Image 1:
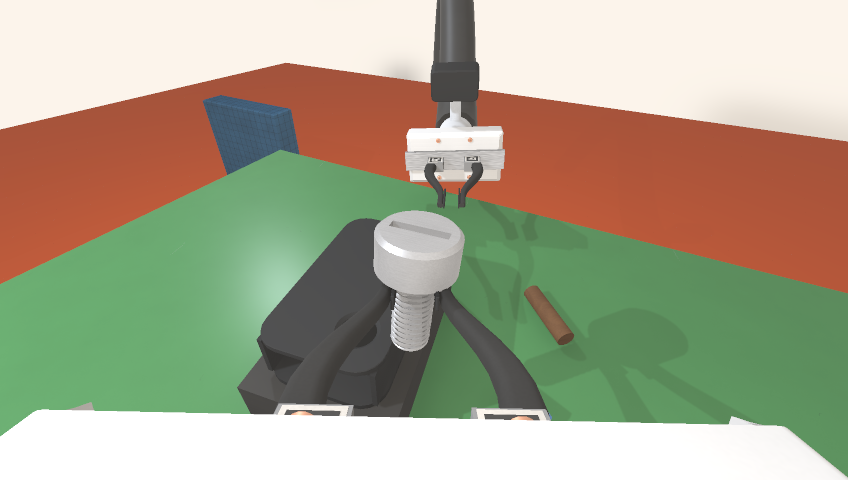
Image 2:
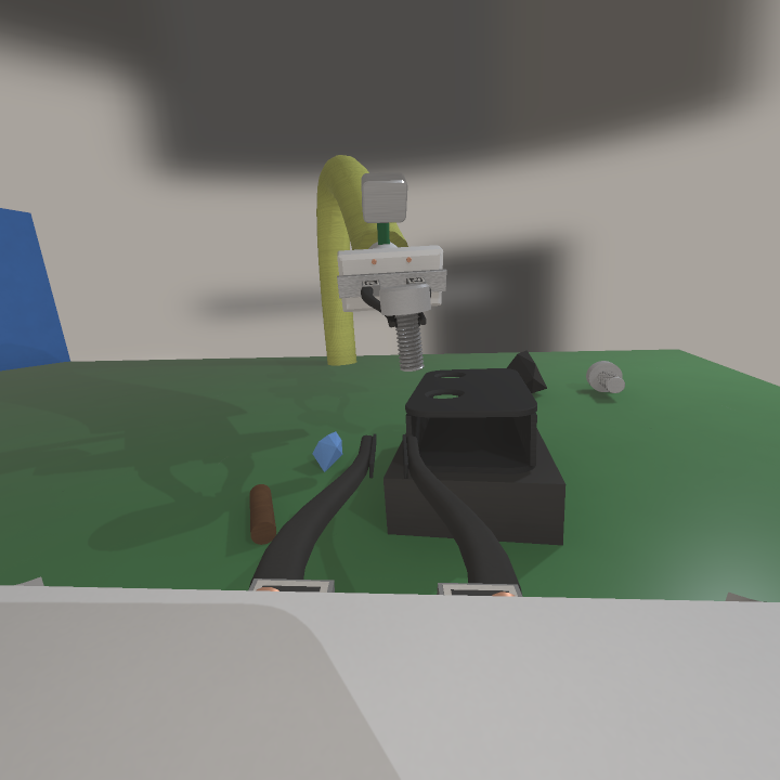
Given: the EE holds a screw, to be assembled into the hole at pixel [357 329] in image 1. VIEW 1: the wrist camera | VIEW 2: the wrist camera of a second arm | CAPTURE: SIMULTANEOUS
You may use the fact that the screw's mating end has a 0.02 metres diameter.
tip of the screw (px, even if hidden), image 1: (409,336)
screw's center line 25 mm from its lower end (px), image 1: (413,300)
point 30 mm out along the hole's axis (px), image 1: (352,289)
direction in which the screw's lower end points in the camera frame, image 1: [-0.08, 0.85, 0.52]
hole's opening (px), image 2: (450,375)
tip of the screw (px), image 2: (412,368)
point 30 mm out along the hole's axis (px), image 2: (448,336)
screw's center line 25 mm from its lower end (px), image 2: (408,337)
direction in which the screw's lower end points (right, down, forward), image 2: [0.11, 0.94, 0.32]
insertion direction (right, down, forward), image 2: [0.07, 0.97, 0.23]
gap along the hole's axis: 6.3 mm
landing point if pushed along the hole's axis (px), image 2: (412,376)
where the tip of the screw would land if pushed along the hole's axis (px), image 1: (409,344)
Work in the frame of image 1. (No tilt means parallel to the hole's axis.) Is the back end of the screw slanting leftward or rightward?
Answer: It slants rightward.
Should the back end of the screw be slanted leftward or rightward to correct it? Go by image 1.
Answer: It should be slanted leftward.
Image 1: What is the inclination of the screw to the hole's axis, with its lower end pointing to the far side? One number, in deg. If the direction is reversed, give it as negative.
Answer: -5
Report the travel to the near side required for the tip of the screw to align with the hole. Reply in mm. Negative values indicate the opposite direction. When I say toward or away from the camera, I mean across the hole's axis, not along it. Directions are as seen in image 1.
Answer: -13.0
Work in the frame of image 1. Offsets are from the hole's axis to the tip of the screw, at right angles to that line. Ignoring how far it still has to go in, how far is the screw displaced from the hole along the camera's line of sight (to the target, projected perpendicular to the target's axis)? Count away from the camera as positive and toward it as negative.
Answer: -13.0 mm
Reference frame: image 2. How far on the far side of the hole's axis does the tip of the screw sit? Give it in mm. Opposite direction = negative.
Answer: 3.7
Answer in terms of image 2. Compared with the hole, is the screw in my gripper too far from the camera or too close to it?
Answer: It's too far from the camera.
